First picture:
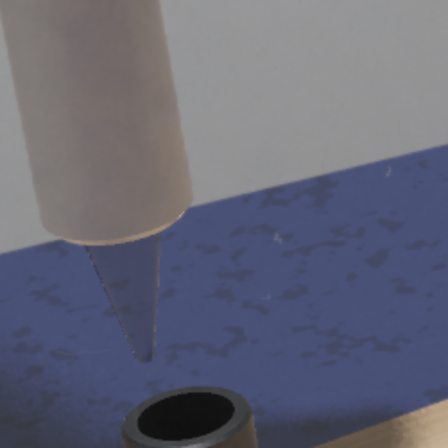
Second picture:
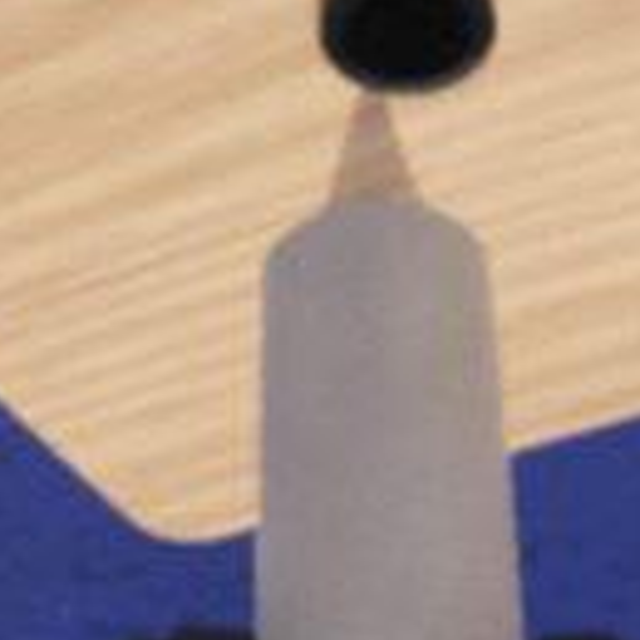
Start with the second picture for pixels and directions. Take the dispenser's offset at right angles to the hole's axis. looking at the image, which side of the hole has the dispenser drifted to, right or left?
left
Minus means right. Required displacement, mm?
-3.0 mm
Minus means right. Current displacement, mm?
3.0 mm
